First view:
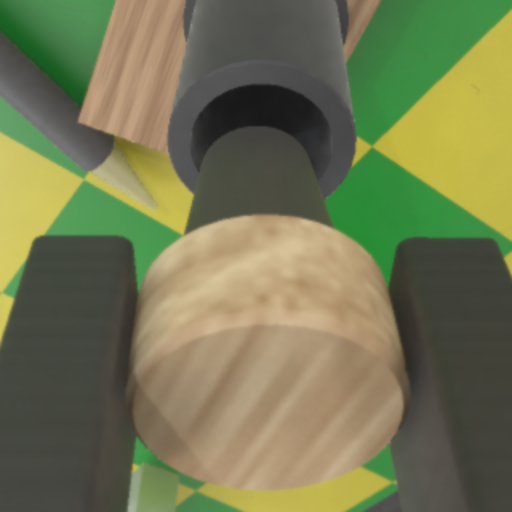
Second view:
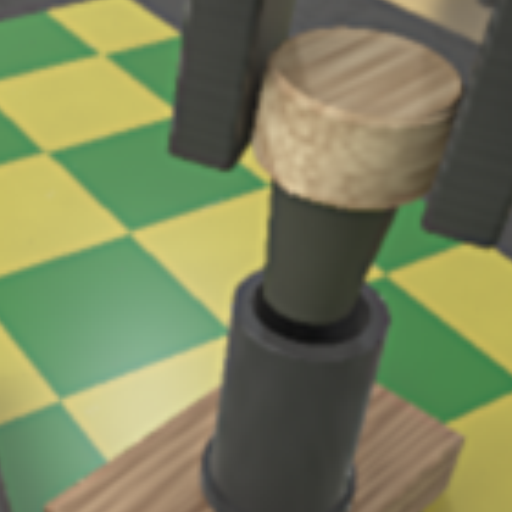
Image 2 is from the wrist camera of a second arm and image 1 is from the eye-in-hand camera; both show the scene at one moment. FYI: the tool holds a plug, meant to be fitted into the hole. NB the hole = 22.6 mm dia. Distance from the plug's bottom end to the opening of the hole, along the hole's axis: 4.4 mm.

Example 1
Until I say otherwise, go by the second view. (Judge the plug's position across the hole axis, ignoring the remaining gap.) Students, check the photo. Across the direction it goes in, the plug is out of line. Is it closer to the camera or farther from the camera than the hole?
Closer
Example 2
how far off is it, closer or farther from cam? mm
closer, 1.7 mm
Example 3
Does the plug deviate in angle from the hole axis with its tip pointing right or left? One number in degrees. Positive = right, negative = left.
-3.0
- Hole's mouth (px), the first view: (261, 147)
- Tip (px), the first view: (255, 173)
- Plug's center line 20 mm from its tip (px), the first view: (259, 260)
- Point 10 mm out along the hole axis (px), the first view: (259, 185)
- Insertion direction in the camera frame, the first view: [0.06, -0.63, 0.77]
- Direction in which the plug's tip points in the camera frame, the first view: [0.01, -0.63, 0.78]
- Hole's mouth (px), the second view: (310, 307)
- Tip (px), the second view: (308, 293)
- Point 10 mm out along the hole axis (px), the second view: (319, 264)
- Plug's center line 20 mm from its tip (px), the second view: (331, 203)
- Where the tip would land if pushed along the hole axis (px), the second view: (304, 311)
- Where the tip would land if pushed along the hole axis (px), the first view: (256, 157)
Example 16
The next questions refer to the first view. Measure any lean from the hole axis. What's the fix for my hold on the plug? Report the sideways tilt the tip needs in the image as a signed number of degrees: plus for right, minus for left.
3.0°
